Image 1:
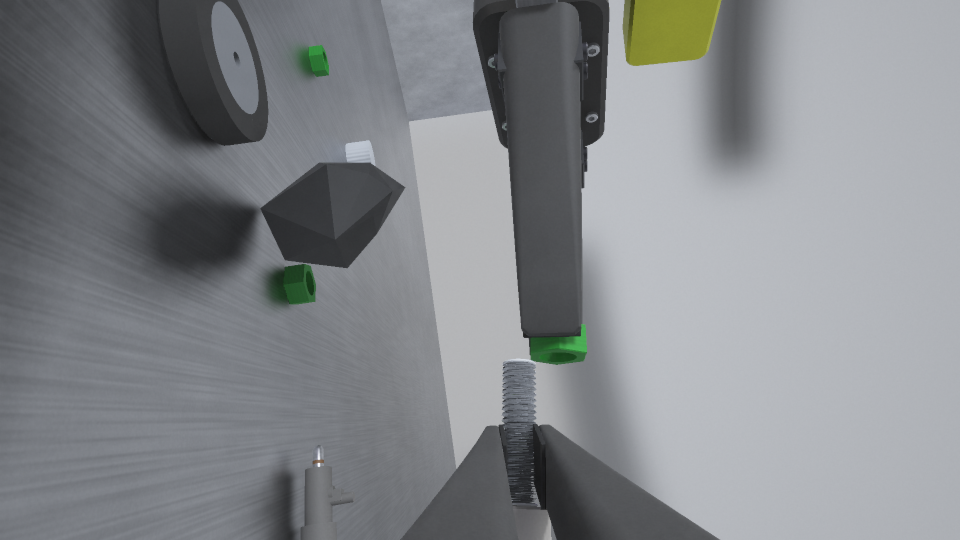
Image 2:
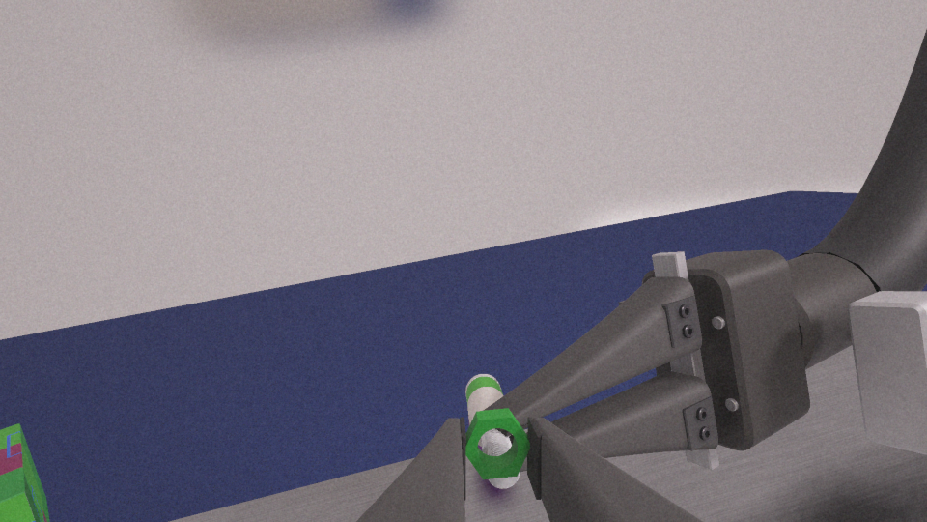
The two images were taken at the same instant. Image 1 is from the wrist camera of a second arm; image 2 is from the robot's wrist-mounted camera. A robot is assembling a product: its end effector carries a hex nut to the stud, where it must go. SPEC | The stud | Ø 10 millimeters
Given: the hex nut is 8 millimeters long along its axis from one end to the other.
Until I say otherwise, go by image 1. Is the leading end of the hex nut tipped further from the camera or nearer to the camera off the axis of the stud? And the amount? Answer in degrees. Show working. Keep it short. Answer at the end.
Leading end at (558, 357)
10 mm back along its center line: (556, 324)
If it were straight, that would be at (556, 324)
The difference has a component of 0.1 px nearer to the camera
At about 1.08 px/mm, that's 0.1 / 1.08 = 0.1 mm
Its tail end leans asin(0.1 / 10) = 1° that way, so its leading end points further from the camera
So: further, 1°
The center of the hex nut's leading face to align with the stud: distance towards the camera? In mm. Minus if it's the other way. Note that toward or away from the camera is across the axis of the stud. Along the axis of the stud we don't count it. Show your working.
Image 1: leading end at (558, 357), stud at (519, 362)
Image 2: leading end at (494, 437), stud at (503, 472)
Let g be the gap along the axis, d the offset away from image 1's camera, and s the offset to the right in image 1
s ≈ 11.3 mm
In image 1 it looks 1.7 mm out along the axis: 0.97 g - 0.25 d + 0.01 s = 1.7
In image 2 it looks 0.0 mm across the axis (right is positive): -0.99 d + 0.17 s = 0.0
Solving: g = 2.1 mm, d = 1.9 mm
So: 1.9
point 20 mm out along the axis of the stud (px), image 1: (519, 298)
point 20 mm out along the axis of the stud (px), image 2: (511, 506)
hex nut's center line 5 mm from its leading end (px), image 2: (496, 443)
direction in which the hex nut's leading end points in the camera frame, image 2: [-0.03, -0.01, 1.00]
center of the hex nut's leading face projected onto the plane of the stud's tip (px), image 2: (494, 434)
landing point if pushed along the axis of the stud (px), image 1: (558, 364)
